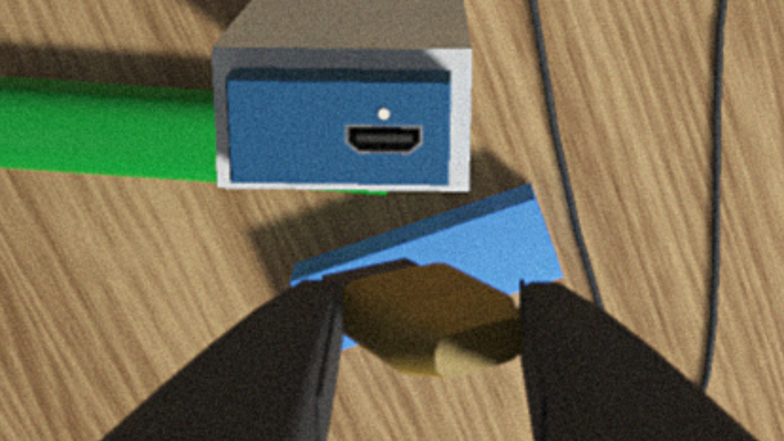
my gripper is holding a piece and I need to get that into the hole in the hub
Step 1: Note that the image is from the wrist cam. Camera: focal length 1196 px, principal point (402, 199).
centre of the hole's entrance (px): (383, 139)
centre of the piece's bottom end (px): (364, 279)
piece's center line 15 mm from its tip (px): (419, 311)
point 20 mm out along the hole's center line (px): (379, 168)
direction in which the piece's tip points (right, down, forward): [-0.53, -0.23, 0.82]
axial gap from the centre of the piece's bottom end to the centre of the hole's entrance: 72.1 mm
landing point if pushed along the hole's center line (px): (382, 142)
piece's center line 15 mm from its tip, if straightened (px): (358, 323)
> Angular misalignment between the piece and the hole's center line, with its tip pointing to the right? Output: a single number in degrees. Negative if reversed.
-32
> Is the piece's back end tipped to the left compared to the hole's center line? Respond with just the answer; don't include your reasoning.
no
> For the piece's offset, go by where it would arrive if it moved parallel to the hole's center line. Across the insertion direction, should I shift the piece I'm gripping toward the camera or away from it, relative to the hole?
I should shift it toward the camera.
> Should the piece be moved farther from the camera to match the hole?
No
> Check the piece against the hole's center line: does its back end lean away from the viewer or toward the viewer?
toward
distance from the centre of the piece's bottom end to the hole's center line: 0.7 mm
